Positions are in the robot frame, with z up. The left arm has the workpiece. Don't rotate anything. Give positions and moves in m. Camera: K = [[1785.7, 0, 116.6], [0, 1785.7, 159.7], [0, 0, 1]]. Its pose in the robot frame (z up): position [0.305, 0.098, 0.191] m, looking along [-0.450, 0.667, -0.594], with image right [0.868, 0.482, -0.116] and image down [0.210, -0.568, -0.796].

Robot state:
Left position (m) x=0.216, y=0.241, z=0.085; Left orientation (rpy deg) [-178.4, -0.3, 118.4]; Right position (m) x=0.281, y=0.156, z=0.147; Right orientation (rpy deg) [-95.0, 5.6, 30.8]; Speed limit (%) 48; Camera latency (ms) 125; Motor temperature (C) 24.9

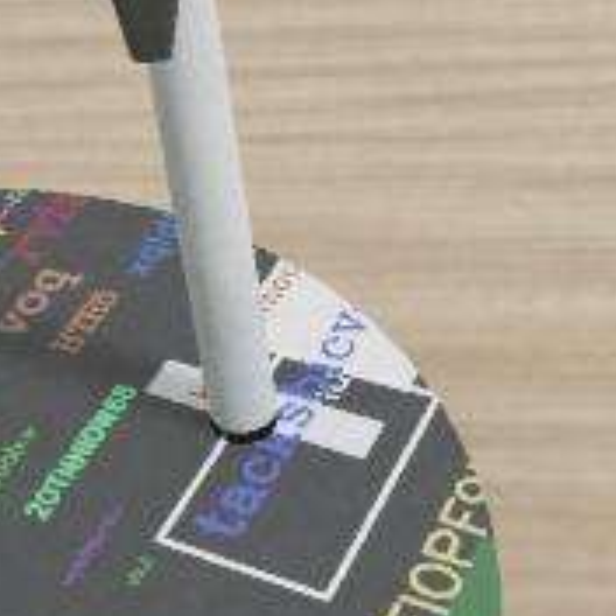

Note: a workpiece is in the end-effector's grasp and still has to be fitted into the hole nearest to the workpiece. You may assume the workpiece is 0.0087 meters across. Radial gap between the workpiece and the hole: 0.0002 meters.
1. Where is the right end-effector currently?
x=0.281, y=0.156, z=0.147
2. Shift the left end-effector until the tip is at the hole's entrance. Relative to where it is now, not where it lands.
x=0.000, y=0.000, z=-0.002
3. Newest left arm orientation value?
[-178.4, -0.3, 118.4]
